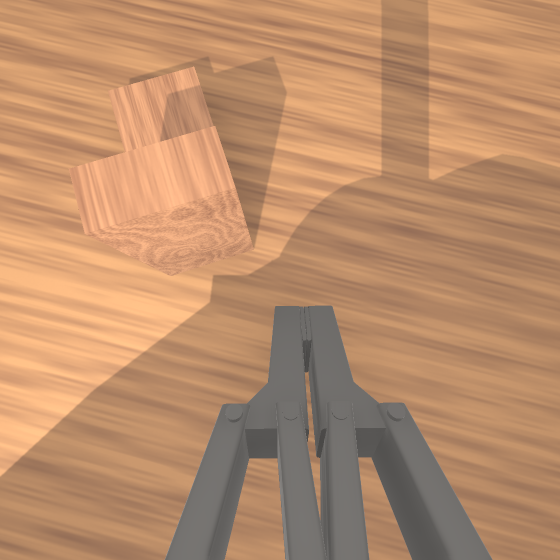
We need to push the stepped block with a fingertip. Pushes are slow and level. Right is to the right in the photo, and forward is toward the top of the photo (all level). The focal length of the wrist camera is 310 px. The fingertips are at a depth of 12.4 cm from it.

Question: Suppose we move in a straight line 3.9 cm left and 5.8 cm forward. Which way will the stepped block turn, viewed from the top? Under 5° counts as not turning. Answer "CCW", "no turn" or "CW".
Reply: CCW

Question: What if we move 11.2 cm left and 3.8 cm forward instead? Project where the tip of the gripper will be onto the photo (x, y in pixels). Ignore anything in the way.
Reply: (33, 230)
